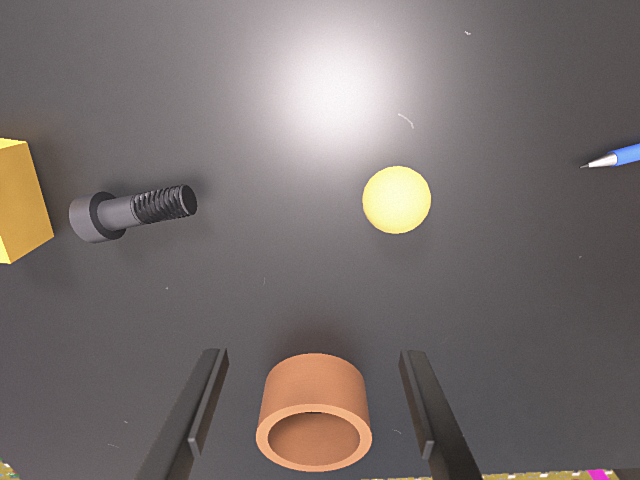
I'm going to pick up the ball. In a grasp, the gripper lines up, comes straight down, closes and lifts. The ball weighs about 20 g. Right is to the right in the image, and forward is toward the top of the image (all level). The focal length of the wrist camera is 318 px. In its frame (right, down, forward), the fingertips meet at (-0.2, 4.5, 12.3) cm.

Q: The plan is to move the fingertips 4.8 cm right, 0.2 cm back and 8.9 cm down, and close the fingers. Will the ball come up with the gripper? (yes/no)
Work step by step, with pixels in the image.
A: Open fingertips: (340, 247) and (444, 248)
Their height above the table: 2.4 cm
Way in: clear.
Between the pads: nothing. They close 0.6 cm to the side of it.
Answer: no
